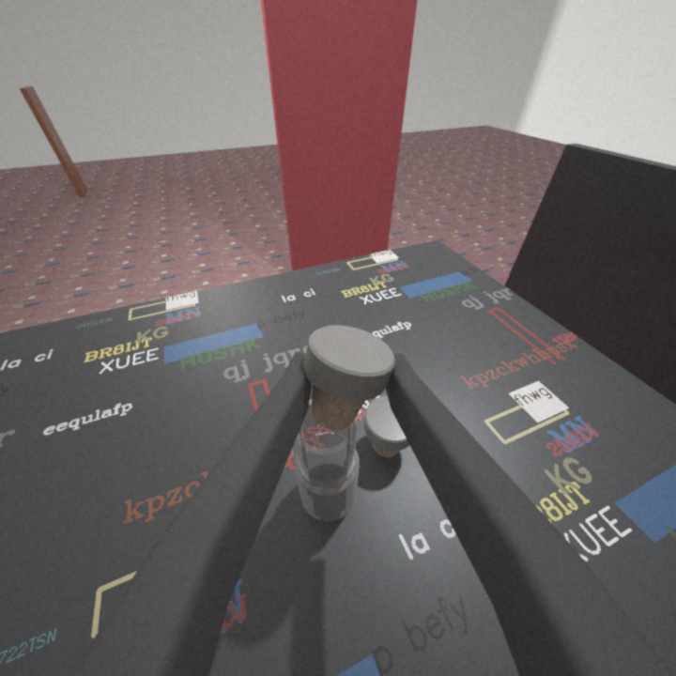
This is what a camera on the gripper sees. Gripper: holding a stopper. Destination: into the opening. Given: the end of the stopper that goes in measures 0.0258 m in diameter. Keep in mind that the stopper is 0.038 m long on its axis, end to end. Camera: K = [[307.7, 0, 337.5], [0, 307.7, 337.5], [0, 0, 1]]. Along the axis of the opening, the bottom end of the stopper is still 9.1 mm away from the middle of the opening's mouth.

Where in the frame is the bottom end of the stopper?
[332, 413]

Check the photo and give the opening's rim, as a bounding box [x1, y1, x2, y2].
[297, 400, 351, 448]

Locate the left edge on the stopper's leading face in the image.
[311, 410]

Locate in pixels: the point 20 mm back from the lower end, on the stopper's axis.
[342, 380]

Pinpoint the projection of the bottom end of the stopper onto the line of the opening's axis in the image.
[324, 412]

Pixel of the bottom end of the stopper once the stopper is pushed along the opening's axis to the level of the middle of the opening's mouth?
[332, 424]

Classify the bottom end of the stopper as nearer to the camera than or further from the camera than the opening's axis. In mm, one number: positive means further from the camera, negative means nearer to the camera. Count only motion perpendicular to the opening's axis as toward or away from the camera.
-0.8

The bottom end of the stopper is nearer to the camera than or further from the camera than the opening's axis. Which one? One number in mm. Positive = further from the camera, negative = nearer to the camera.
-0.8

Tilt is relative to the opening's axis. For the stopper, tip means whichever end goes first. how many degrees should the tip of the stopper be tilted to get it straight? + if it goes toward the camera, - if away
-13°

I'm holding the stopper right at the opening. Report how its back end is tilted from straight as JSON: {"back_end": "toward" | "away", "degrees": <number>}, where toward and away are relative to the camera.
{"back_end": "away", "degrees": 13}

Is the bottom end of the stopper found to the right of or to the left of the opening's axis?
right

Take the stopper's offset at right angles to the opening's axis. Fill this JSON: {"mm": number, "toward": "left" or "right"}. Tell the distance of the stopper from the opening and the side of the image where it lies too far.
{"mm": 3.8, "toward": "right"}

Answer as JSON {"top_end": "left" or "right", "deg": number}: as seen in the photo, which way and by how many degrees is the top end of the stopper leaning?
{"top_end": "right", "deg": 14}

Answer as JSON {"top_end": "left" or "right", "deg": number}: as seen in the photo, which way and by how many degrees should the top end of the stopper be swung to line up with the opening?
{"top_end": "left", "deg": 14}

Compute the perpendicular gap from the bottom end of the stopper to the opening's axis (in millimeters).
3.9
